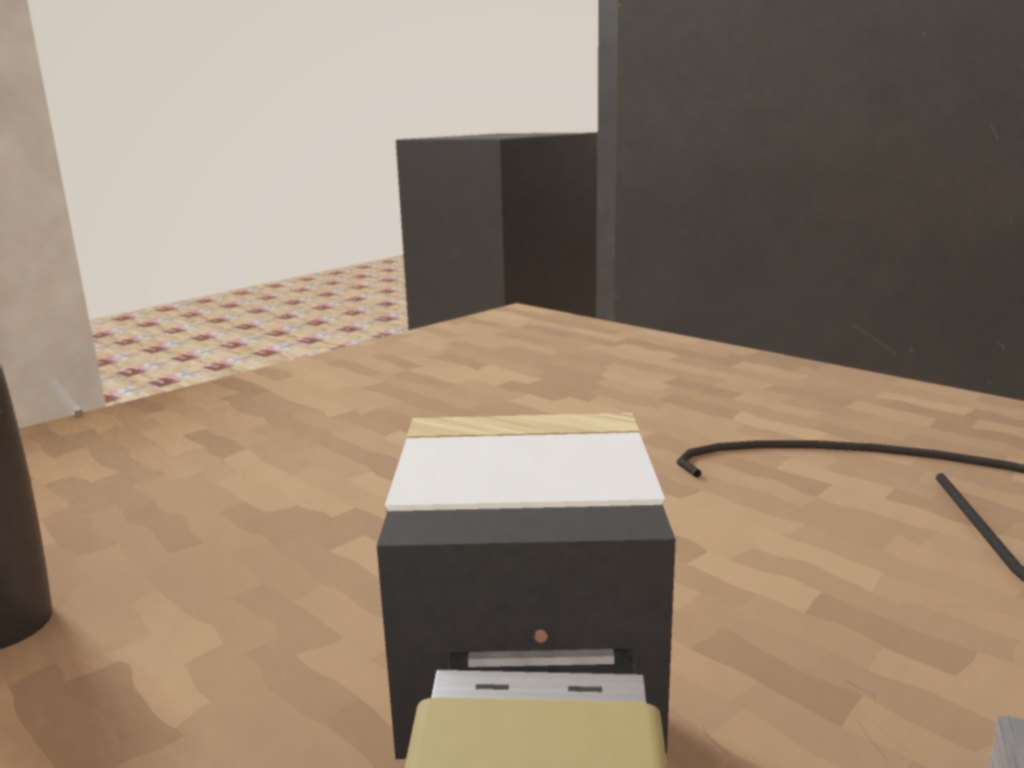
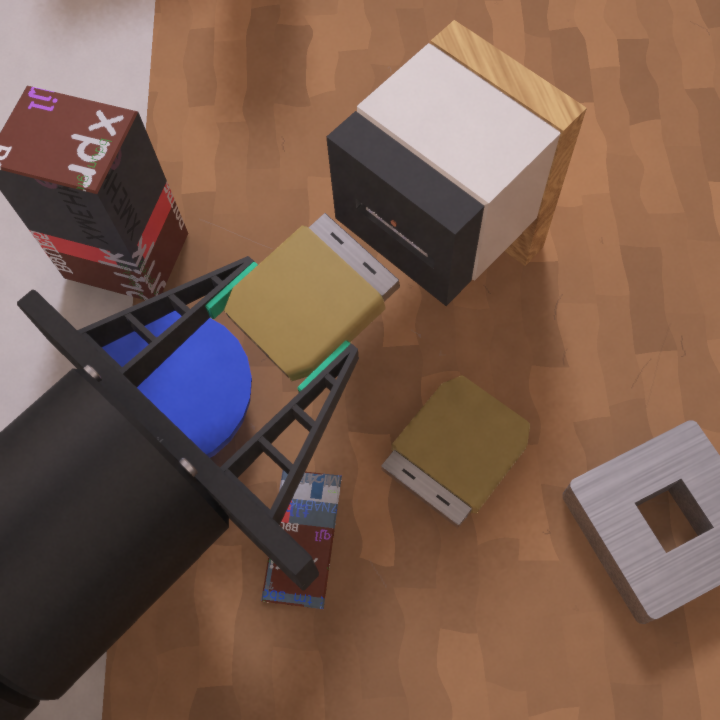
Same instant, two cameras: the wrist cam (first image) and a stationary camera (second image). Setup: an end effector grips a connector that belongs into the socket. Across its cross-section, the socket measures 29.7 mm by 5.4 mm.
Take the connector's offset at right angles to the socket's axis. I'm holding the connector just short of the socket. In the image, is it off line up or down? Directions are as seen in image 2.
up

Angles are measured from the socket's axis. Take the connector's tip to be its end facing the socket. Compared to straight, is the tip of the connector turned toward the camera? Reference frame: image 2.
Yes

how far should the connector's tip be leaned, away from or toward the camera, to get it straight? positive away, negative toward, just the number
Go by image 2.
+8°

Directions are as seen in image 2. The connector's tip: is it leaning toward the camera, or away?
toward

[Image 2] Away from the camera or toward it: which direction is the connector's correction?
Away from the camera.
